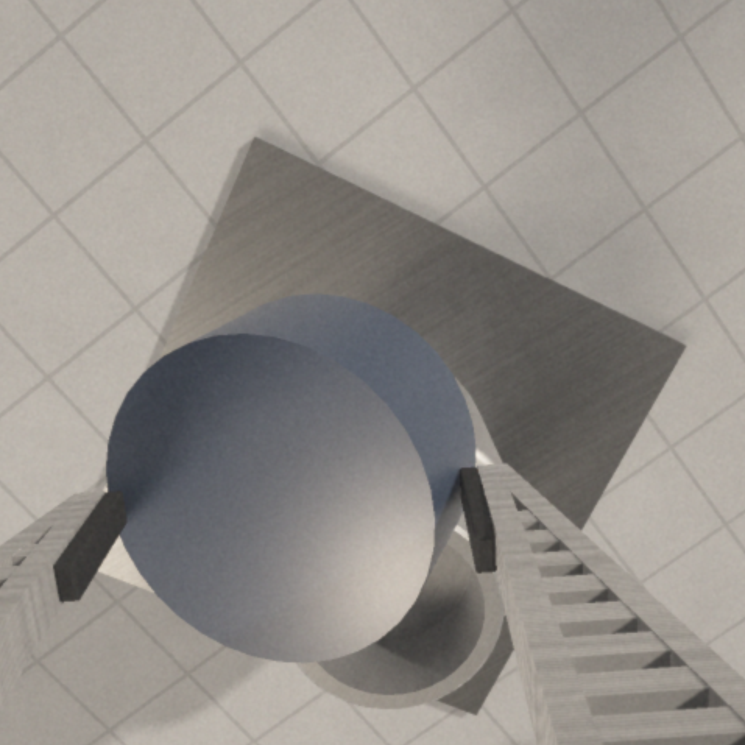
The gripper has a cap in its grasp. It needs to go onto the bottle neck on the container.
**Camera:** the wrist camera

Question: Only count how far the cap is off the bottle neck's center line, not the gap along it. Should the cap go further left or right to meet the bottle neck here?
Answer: right
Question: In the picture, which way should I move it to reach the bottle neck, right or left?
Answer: right
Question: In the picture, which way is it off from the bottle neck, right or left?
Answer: left
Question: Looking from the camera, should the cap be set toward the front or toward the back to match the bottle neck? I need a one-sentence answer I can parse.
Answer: It should be set toward the back.
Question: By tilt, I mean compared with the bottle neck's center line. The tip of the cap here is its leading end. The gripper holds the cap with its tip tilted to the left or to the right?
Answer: The tip is tilted to the right.
